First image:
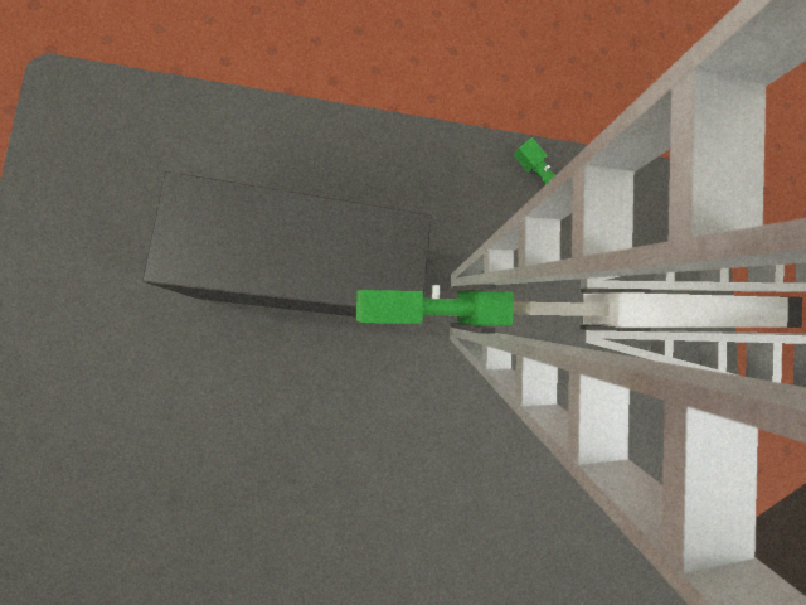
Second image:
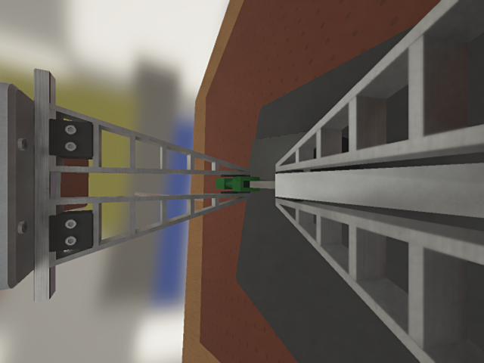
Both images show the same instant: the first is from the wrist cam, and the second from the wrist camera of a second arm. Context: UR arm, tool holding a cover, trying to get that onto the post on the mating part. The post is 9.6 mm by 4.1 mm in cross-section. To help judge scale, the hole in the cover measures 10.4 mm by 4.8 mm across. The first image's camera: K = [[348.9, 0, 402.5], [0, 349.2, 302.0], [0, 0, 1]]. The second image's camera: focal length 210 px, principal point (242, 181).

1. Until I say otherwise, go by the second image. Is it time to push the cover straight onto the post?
Yes. It's lined up and straight, so guide it straight on.
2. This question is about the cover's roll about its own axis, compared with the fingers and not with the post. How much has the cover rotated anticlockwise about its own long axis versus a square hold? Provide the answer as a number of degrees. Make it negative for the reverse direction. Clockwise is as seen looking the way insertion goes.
0
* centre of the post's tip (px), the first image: (519, 308)
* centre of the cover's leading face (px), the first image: (500, 307)
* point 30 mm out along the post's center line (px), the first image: (431, 306)
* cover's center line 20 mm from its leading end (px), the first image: (441, 307)
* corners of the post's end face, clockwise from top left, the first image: (512, 304), (525, 305), (525, 311), (512, 310)
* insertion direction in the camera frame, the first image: [0.97, 0.02, 0.24]
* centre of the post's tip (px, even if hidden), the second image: (255, 184)
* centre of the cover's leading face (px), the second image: (250, 184)
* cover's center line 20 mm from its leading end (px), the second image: (236, 183)
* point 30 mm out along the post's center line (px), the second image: (235, 183)
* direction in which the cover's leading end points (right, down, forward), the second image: [0.47, 0.00, -0.88]
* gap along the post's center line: 6.8 mm
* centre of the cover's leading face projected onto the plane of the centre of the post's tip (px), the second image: (255, 184)
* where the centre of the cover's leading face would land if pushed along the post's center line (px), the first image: (519, 308)
